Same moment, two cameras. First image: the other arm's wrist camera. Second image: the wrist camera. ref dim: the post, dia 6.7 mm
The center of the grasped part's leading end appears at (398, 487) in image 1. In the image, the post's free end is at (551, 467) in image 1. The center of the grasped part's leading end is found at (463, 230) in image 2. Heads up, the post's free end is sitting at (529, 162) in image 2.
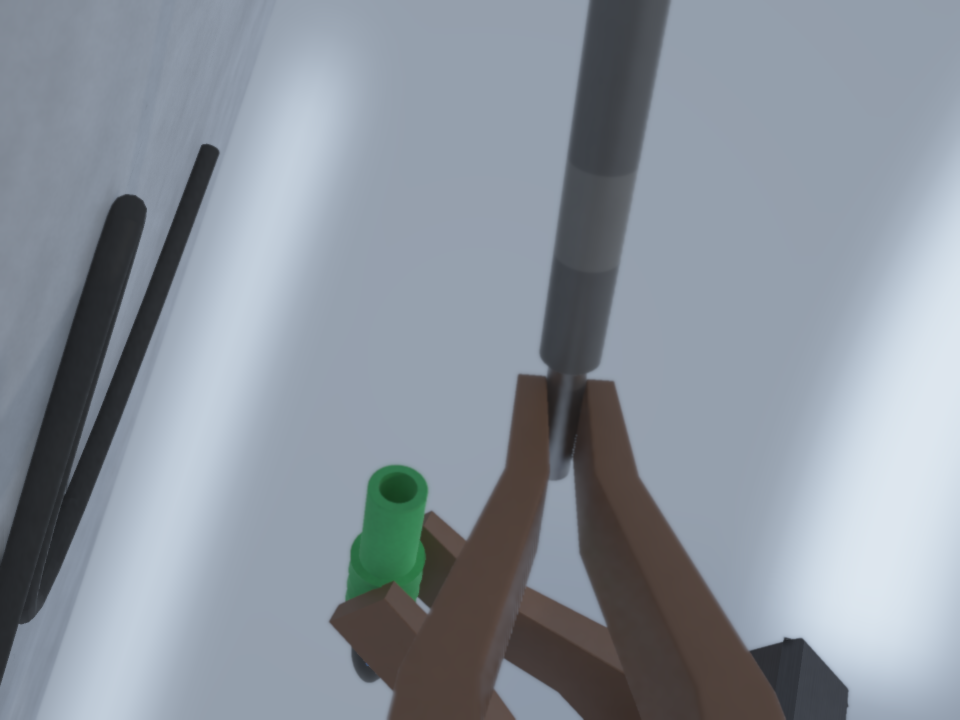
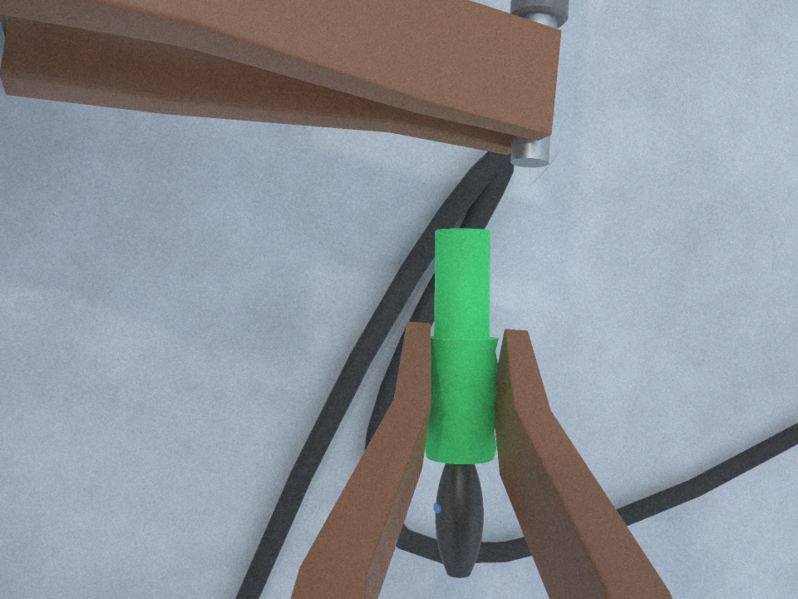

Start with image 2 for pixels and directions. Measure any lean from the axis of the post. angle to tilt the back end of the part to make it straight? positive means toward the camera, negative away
+6°
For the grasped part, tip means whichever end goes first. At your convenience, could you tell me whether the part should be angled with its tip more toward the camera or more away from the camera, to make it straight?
Away
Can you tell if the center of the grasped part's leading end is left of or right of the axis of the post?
left
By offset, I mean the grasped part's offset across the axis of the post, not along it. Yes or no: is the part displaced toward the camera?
No
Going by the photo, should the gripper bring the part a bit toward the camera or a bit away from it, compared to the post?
A bit toward the camera, 24.9 mm.
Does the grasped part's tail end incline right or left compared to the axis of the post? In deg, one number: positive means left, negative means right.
-3
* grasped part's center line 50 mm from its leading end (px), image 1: (376, 626)
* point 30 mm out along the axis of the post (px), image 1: (533, 573)
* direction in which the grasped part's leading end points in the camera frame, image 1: [0.15, -0.70, -0.70]
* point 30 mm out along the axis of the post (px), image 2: (519, 332)
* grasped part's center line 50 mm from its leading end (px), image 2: (459, 471)
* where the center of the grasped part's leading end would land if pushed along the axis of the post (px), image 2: (465, 190)
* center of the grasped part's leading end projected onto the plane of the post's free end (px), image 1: (399, 455)
